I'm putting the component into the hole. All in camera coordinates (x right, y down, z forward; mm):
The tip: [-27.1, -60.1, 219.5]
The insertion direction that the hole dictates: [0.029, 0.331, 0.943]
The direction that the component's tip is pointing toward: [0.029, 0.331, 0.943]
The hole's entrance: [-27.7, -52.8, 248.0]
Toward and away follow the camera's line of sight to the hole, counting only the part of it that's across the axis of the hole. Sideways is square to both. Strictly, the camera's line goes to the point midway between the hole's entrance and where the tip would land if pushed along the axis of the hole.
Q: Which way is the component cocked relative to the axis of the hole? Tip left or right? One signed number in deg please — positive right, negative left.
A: 0.0
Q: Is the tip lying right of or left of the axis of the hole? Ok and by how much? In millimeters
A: Right, 1 mm
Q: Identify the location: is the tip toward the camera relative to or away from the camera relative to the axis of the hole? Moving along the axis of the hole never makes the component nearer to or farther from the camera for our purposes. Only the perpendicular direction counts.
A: Toward
